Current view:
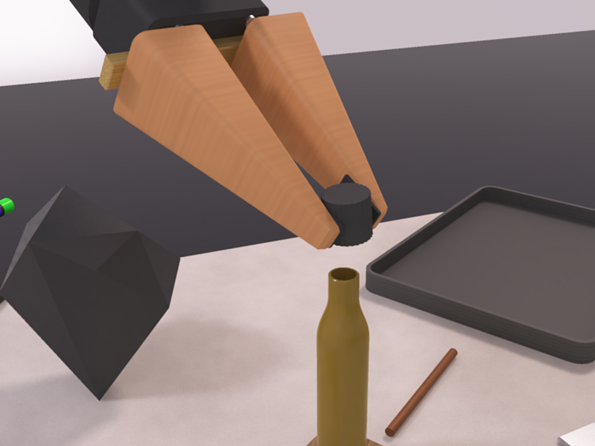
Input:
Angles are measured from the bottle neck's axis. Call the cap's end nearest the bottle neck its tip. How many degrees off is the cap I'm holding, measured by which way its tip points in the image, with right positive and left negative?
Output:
4°

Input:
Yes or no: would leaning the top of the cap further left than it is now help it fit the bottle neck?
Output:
no

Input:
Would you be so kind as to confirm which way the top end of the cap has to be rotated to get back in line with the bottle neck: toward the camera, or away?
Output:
Away

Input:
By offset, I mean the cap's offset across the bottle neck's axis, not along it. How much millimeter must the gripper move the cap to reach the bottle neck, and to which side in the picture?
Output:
1.5 mm to the left

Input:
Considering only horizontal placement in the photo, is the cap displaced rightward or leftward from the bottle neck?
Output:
It's displaced rightward.

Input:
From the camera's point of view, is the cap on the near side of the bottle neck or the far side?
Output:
The far side.

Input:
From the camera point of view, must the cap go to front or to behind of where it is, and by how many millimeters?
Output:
To front, 3.4 mm
